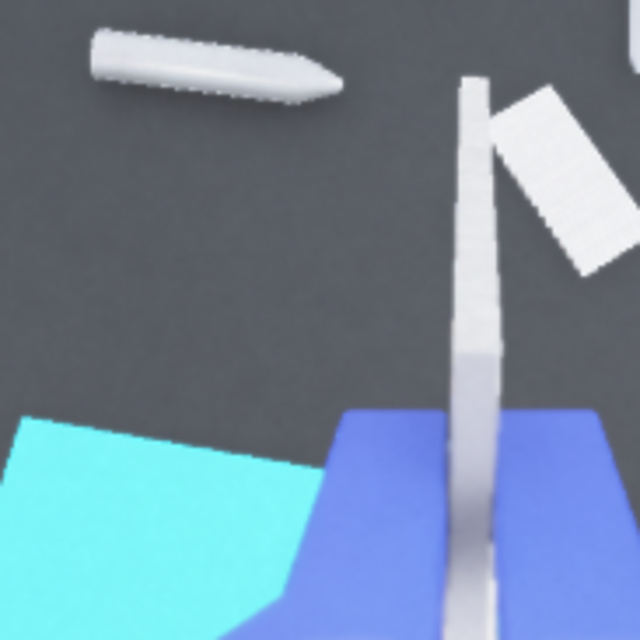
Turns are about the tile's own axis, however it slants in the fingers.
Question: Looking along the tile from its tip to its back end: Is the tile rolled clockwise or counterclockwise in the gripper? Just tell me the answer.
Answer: counterclockwise
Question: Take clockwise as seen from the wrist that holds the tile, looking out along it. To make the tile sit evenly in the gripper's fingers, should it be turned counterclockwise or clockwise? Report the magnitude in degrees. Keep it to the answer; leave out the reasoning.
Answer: counterclockwise, 2°
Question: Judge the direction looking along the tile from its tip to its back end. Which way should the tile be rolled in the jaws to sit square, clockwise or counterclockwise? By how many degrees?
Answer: clockwise, 2°
